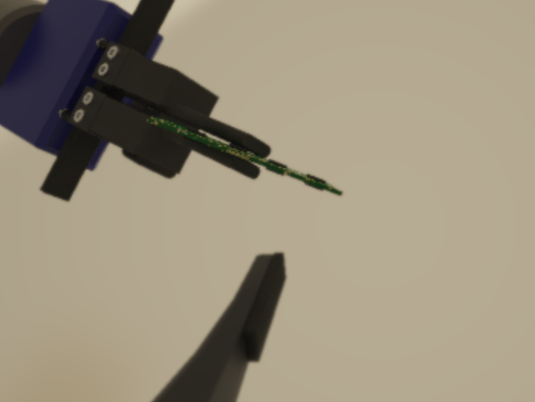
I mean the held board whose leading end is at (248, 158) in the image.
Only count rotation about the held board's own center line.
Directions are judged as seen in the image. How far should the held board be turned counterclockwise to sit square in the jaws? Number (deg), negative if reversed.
-6
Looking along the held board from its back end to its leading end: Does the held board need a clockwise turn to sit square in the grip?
no
